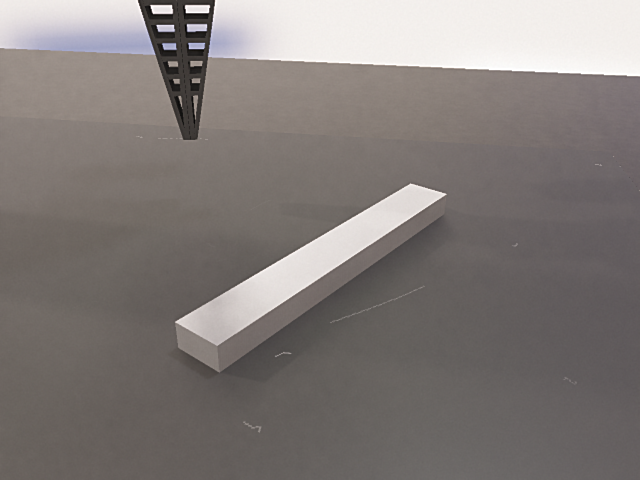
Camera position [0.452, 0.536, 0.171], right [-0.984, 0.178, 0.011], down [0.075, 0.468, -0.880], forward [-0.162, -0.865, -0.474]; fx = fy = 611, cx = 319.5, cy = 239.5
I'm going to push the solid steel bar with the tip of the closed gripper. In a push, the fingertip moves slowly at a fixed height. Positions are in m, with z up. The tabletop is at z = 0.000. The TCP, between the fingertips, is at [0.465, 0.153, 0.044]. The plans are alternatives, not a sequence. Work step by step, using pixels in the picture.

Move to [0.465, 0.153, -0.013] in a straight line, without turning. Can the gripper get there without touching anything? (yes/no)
Path of the gripper's tip: [190, 135] to [198, 216]
Height above the table: 0.044 m to -0.013 m
After 0.044 m, a finger hits the table at [203, 193].
Answer: no

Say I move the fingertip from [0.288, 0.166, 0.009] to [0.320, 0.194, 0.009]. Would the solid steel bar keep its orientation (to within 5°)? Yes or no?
Center of mass: [336, 257]
Path: [455, 178] to [424, 197]
The line of the push goes through the center of mass.
That leaves almost no lever to turn it.
Answer: Yes

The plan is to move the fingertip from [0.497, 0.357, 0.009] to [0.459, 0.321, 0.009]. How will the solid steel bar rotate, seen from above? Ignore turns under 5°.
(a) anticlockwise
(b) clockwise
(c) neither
Center of mass: [336, 257]
Path: [107, 410] to [210, 340]
The line of the push goes through the center of mass.
That leaves almost no lever to turn it.
Answer: c

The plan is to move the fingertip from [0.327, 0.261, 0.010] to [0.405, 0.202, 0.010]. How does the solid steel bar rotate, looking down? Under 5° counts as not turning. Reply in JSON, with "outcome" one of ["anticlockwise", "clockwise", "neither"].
Center of mass: [336, 257]
Path: [451, 247] to [295, 211]
Looking along the push, its line passes 0.035 m right of the center of mass.
Pushing on the right turns it counterclockwise.
Answer: {"outcome": "anticlockwise"}

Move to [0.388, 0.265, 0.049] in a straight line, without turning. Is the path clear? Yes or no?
Path of the gripper's tip: [190, 135] to [347, 192]
Height above the table: 0.044 m to 0.049 m
Nothing is in the way.
Answer: Yes

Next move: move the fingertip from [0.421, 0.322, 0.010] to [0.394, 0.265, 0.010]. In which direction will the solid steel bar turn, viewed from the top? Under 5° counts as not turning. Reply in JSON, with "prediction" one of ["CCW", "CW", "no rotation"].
Center of mass: [336, 257]
Path: [298, 331] to [333, 260]
Looking along the push, its line passes 0.001 m right of the center of mass.
The fingertip meets that side 67° from head-on, so it slides along it, and the force ends up left of the center of mass.
That turns it clockwise.
Answer: {"prediction": "CW"}

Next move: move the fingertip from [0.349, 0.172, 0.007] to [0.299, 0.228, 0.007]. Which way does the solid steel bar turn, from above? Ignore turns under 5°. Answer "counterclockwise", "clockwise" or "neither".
Center of mass: [336, 257]
Path: [372, 189] to [475, 221]
Looking along the push, its line passes 0.088 m left of the center of mass.
Pushing on the left turns it clockwise.
Answer: clockwise

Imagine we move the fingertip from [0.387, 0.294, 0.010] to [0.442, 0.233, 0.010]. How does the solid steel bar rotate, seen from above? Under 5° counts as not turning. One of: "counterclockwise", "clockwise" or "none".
Center of mass: [336, 257]
Path: [358, 290] to [237, 239]
Looking along the push, its line passes 0.022 m left of the center of mass.
Pushing on the left turns it clockwise.
Answer: clockwise
